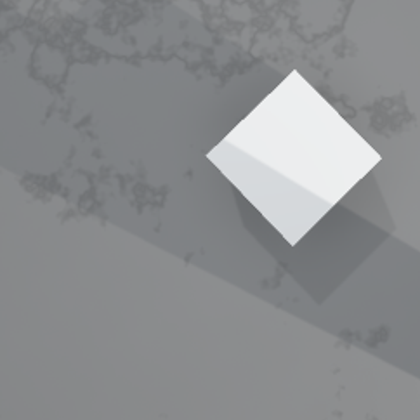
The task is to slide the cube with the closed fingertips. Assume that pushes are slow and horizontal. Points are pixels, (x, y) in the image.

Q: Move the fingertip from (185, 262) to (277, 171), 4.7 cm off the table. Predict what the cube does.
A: It slides along with almost no turn.
